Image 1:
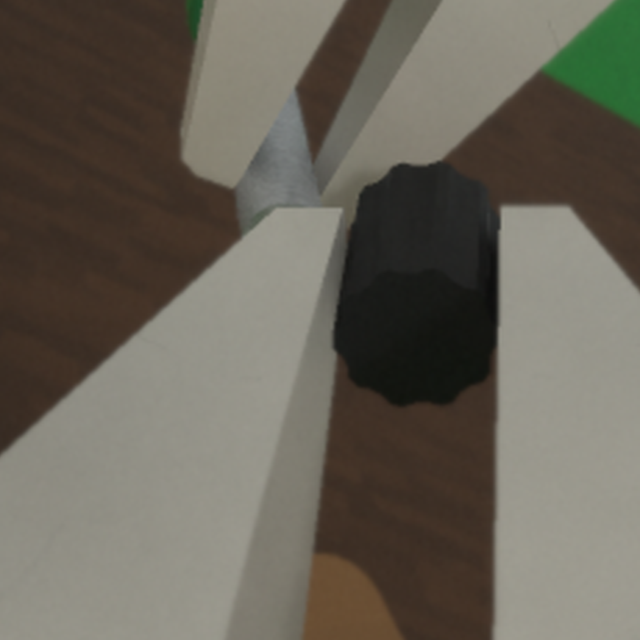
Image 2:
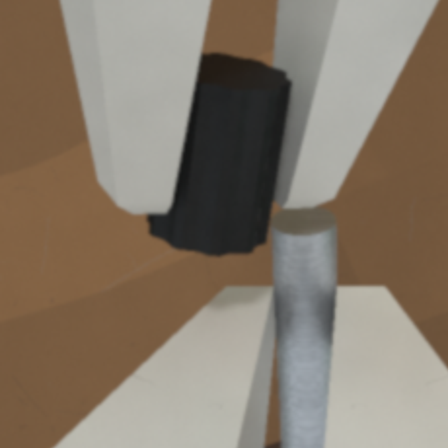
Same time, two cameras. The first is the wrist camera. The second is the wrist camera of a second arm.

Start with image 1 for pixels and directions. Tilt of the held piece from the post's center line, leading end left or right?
Right

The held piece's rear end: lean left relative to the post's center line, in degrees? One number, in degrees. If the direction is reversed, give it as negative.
+12

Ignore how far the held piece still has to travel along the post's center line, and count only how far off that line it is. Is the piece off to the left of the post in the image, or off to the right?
It's off to the right.

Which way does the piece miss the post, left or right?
right

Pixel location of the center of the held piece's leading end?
[426, 226]

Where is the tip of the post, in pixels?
[285, 240]

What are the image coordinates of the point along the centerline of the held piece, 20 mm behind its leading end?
[416, 333]

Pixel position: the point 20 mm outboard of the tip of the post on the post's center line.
[304, 346]

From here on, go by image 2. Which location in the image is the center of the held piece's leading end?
[207, 230]

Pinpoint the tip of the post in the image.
[303, 220]

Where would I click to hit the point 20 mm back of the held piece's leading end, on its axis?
[227, 78]

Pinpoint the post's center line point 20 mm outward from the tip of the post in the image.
[298, 78]

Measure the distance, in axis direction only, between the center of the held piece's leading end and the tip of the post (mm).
2.8 mm

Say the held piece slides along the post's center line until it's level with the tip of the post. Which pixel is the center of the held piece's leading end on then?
[208, 250]

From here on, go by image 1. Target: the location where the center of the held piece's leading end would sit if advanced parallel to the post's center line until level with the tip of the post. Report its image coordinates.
[421, 213]

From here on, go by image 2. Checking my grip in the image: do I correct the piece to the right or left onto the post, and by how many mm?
Right, 12.5 mm

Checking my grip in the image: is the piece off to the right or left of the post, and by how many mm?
Left, 12.5 mm
